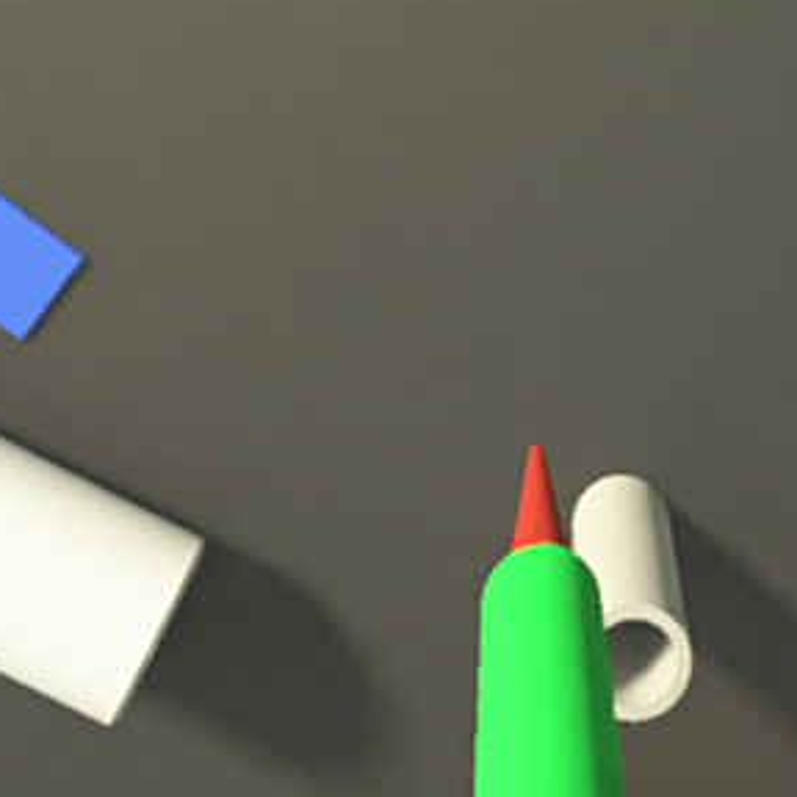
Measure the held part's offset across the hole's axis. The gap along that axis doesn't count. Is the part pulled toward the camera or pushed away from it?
pulled
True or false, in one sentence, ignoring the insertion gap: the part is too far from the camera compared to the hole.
False, it is not too far from the camera.
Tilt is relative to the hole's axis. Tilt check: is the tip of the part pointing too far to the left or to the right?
left
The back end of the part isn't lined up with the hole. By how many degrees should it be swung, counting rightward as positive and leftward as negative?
-2°
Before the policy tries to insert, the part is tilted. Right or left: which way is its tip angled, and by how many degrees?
Left, 2 degrees
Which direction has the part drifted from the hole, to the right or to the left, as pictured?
It has drifted to the left.
